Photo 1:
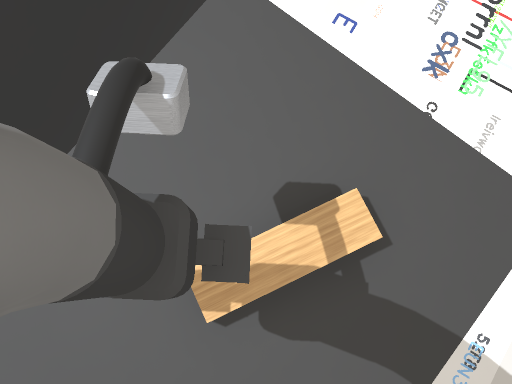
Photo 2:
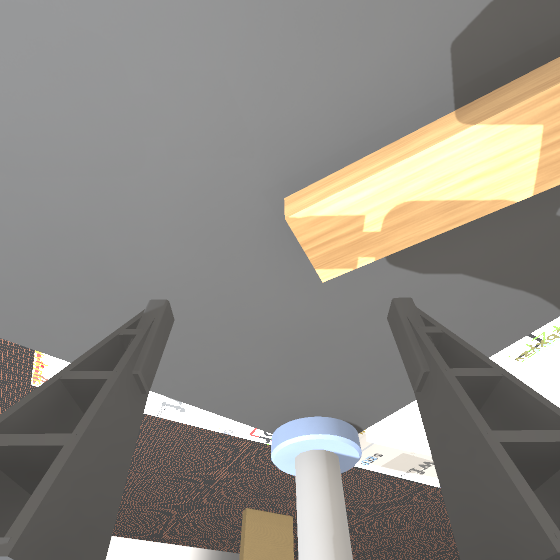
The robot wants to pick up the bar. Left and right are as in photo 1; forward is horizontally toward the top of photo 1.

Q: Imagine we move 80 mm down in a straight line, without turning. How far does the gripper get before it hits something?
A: About 74 mm
